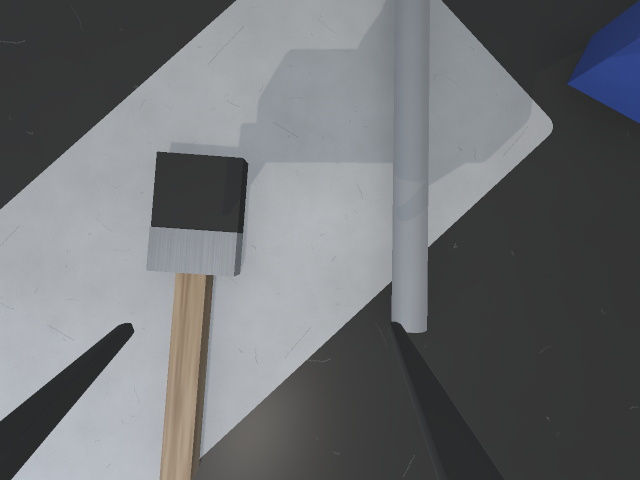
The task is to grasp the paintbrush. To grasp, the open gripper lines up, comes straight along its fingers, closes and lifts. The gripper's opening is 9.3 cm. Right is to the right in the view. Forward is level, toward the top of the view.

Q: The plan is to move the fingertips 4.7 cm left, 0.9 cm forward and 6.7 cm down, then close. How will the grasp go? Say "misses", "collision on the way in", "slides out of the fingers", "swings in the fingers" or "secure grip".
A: secure grip

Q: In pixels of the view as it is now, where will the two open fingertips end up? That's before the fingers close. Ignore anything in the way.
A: (130, 279) and (283, 279)

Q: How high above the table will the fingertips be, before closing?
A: 0.7 cm

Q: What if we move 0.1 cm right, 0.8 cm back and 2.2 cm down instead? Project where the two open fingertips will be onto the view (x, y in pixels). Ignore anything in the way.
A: (168, 330) and (378, 329)

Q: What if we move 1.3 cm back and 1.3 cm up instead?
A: (104, 382) and (400, 380)

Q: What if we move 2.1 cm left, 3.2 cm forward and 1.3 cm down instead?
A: (104, 239) and (329, 239)
